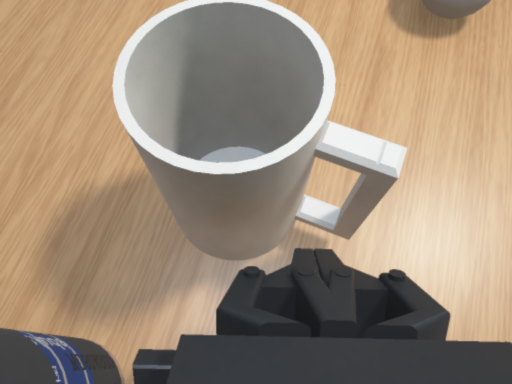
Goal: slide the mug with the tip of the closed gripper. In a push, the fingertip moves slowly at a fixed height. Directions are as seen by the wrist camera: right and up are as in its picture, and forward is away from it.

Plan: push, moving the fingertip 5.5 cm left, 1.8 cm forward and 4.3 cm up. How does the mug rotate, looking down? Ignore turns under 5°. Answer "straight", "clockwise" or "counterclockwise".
clockwise
